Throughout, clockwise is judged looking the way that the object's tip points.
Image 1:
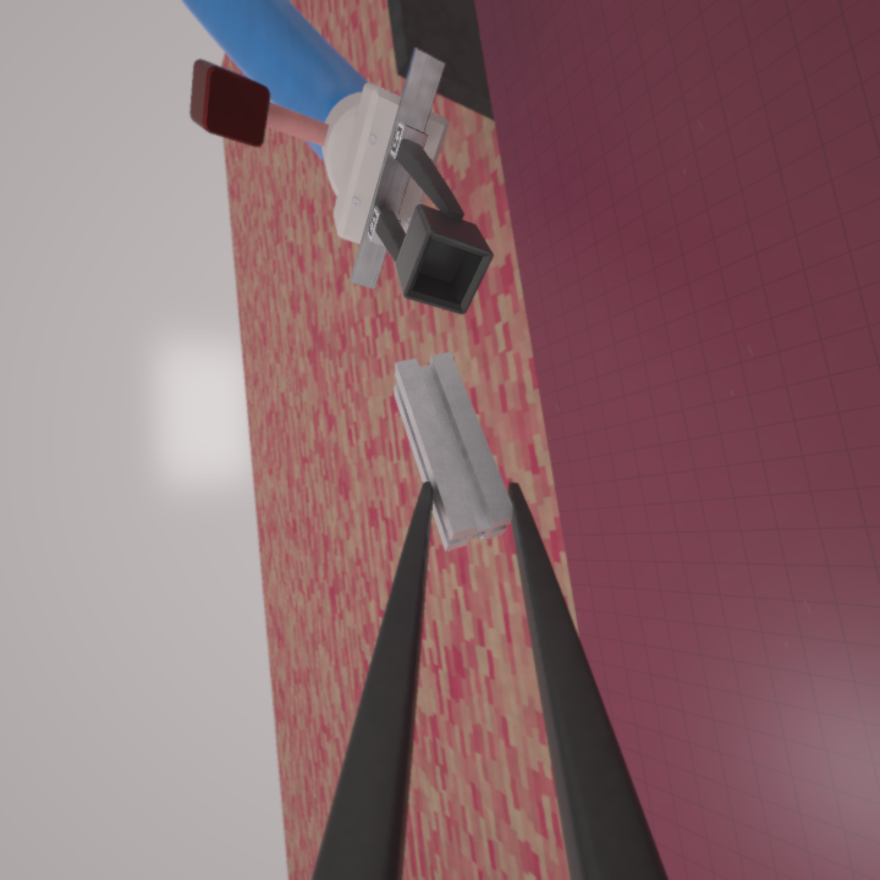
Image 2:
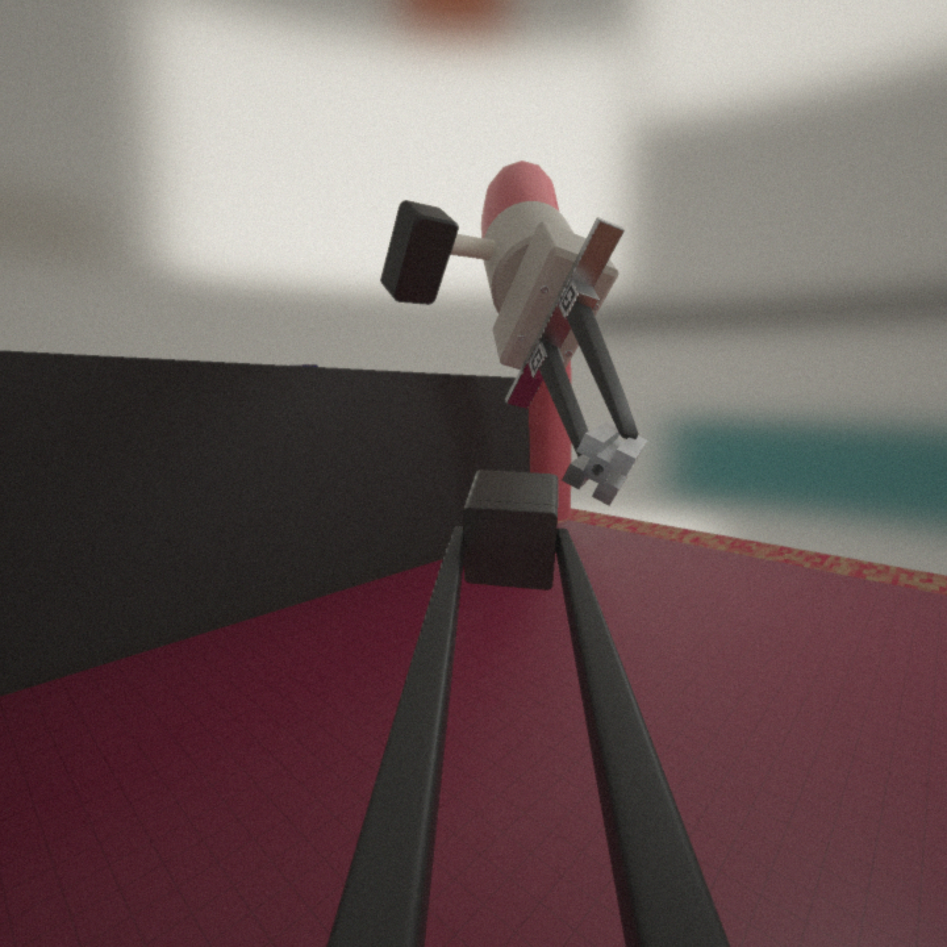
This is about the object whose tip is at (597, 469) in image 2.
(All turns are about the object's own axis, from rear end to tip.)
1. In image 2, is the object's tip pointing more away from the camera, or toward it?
Toward
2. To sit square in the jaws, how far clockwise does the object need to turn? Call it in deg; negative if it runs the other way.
-8
